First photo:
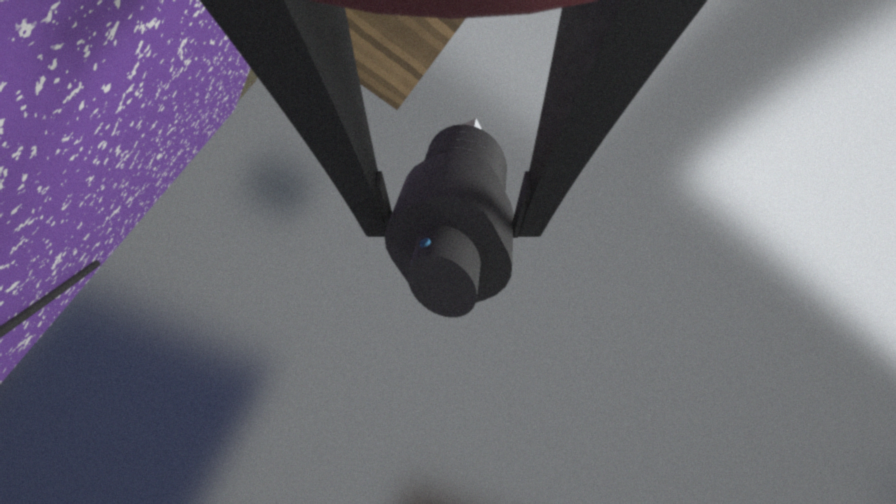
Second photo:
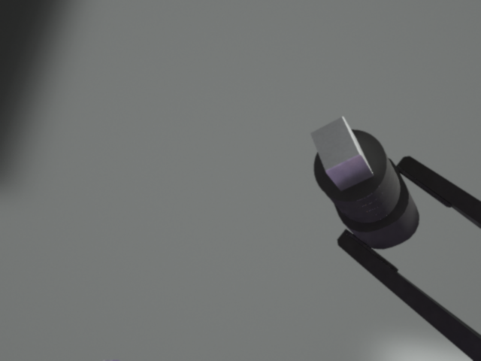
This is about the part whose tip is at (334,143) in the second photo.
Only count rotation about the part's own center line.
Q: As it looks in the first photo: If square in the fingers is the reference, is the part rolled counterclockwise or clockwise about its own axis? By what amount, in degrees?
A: Counterclockwise, 27°
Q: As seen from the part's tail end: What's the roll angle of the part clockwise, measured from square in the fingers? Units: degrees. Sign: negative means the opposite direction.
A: -27
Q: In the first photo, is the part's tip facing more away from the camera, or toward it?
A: Away
